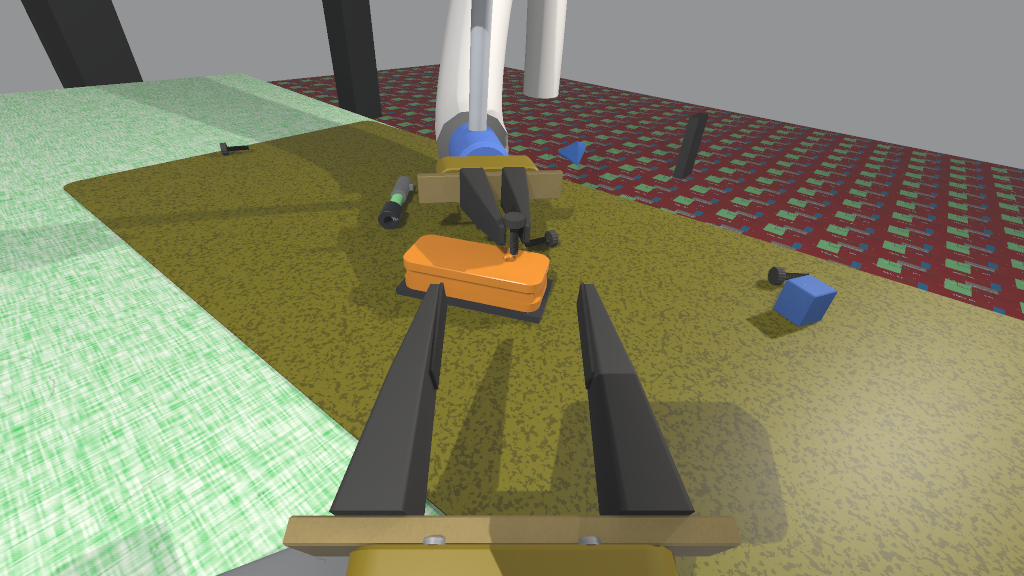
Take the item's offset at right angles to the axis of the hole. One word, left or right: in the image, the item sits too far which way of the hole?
right
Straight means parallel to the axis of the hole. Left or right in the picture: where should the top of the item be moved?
Right
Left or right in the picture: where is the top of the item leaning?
Left
